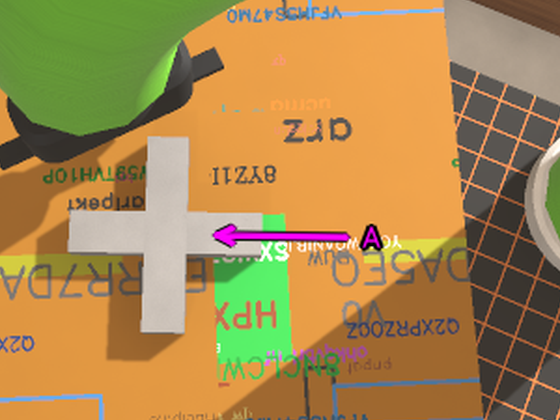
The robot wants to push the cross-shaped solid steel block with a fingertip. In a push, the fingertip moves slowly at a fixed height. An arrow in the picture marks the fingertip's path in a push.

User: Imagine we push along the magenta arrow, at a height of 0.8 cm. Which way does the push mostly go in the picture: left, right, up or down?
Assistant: left

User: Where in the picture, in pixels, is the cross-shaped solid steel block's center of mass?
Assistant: [166, 234]

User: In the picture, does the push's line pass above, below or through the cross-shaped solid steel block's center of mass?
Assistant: Through it

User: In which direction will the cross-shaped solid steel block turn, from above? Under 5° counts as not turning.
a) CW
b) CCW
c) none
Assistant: c
